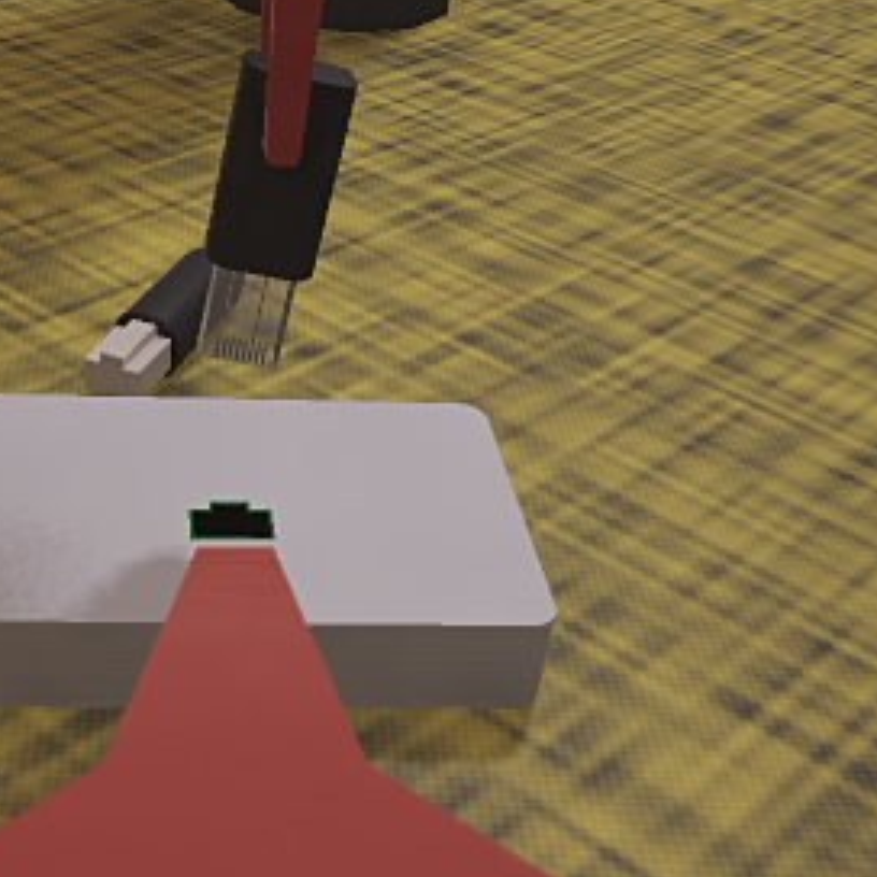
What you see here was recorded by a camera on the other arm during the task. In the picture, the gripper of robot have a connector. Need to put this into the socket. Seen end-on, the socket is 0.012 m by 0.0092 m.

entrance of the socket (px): (231, 524)
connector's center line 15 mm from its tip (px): (257, 261)
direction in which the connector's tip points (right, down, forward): [-0.20, 0.85, 0.48]
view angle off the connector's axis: 68.7°
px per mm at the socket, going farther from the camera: 3.7
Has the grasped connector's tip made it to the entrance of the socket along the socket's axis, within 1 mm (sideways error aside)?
no
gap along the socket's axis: 27 mm
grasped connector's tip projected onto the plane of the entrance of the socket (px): (226, 504)
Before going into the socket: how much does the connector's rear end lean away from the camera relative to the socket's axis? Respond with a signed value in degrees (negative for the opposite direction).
7.5
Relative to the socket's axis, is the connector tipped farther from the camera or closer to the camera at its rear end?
farther
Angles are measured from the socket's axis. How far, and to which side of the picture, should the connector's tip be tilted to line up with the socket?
7.9° to the right
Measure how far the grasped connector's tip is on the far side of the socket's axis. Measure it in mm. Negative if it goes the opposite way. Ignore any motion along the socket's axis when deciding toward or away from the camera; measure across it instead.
6
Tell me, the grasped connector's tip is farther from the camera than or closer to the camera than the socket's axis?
farther
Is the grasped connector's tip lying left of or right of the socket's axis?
left
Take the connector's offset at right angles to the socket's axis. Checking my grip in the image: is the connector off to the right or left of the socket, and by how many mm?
Left, 1 mm
